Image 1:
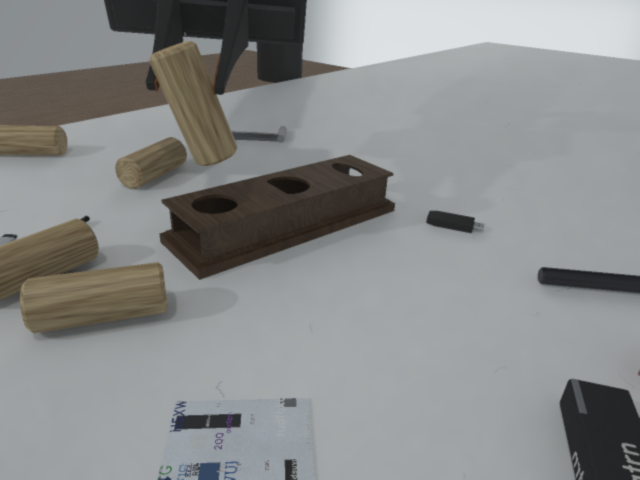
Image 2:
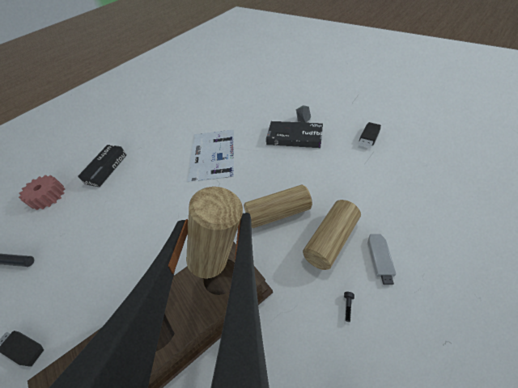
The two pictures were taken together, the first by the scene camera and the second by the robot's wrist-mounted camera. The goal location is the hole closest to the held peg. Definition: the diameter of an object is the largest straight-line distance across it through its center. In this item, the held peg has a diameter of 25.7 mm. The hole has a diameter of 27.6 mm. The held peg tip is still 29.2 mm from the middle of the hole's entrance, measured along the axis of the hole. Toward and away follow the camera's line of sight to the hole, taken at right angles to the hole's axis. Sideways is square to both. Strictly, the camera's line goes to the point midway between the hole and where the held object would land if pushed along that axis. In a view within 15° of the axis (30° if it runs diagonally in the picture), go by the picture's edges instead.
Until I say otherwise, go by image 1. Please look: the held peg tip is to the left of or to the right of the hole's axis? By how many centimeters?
right, 0.32 cm

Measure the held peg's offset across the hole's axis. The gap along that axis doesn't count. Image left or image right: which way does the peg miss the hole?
Image right
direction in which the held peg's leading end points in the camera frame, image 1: [0.28, 0.82, 0.49]
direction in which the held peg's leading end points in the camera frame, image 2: [-0.23, 0.62, 0.75]
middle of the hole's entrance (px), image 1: (215, 203)
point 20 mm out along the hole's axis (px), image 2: (214, 265)
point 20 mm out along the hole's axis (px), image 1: (212, 172)
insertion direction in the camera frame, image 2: [0.10, 0.62, 0.78]
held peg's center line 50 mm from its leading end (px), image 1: (180, 70)
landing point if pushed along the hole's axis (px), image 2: (216, 276)
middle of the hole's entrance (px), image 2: (221, 275)
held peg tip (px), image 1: (217, 157)
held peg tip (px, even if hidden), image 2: (206, 260)
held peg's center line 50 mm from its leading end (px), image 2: (214, 218)
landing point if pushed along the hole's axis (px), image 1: (220, 203)

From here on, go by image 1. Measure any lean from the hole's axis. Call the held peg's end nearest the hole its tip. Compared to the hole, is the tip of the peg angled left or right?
Right.

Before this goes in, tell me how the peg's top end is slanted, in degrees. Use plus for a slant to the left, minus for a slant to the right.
+19.1°

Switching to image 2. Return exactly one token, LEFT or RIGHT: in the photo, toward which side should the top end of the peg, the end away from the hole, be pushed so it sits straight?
LEFT

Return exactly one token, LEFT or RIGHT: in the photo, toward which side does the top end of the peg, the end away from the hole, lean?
RIGHT
